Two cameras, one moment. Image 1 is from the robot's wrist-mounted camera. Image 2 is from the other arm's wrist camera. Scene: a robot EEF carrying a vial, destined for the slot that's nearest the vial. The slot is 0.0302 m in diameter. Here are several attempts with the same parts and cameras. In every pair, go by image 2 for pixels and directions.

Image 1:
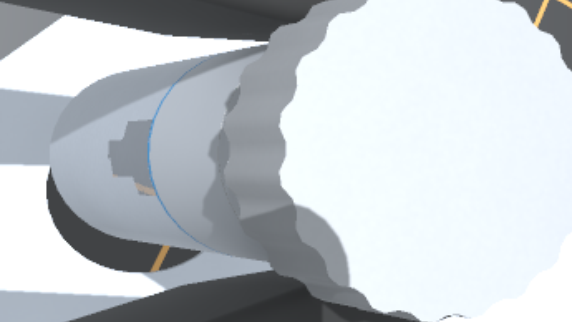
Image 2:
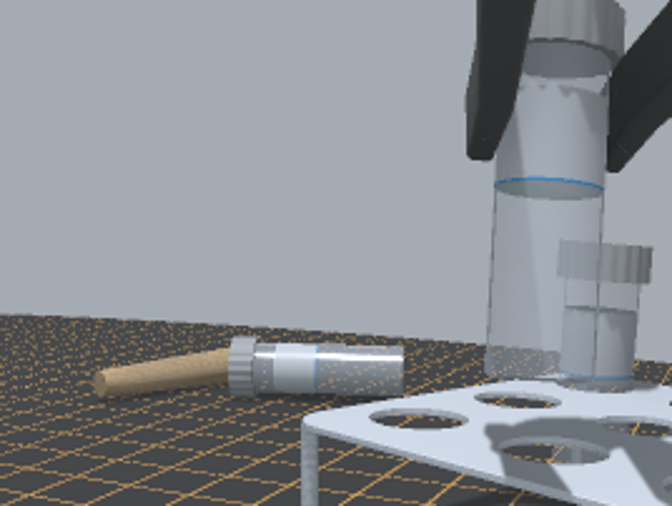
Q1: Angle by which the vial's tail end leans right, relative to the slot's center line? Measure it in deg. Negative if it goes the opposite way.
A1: -1
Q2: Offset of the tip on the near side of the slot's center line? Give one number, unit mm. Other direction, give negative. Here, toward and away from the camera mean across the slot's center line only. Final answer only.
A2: 3.9
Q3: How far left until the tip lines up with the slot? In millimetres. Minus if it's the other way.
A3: -5.2
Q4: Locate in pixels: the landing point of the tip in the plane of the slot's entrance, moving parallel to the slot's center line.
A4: [534, 451]
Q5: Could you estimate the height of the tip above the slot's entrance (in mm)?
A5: 19.3

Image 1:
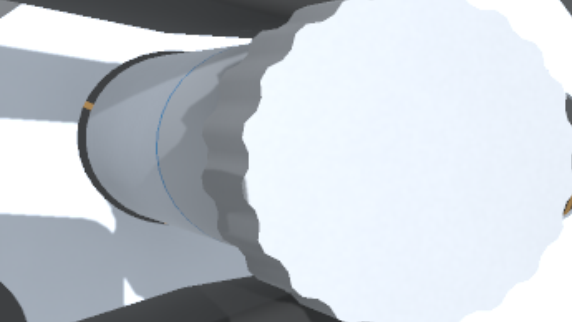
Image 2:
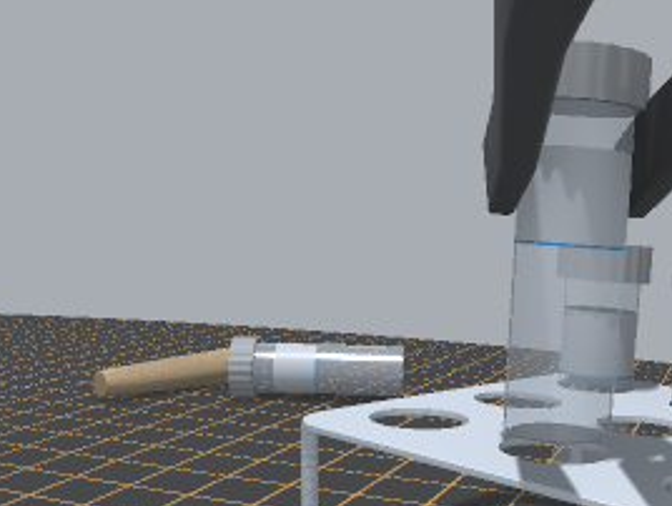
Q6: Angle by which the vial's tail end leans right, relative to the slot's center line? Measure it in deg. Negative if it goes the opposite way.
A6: 0
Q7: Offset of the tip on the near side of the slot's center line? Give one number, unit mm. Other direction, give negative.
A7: 0.6
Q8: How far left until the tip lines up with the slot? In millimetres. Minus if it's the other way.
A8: 0.1
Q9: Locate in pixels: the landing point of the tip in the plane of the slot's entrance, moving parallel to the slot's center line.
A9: [555, 450]
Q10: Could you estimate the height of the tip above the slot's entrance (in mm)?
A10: 4.7

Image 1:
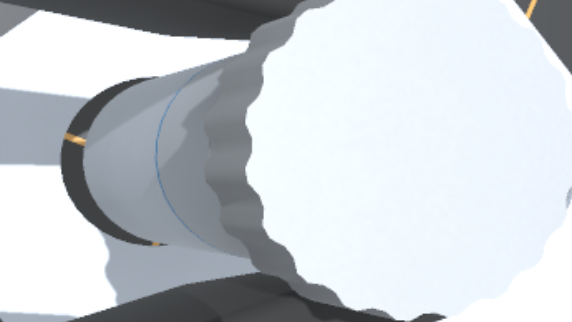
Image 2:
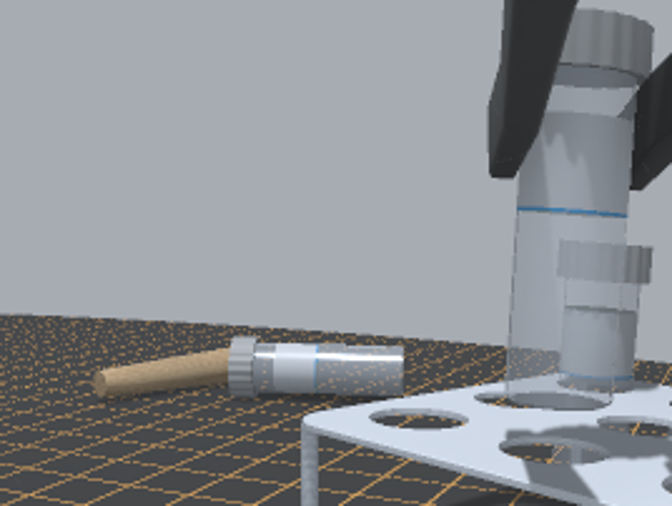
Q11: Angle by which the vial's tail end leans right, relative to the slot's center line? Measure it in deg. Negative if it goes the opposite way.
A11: 0
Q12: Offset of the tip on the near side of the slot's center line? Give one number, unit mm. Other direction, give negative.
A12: 0.0
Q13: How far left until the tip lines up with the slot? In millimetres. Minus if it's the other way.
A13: 0.0
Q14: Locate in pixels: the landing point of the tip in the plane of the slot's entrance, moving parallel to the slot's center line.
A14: [554, 449]
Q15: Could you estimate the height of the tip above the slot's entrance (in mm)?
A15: 13.2
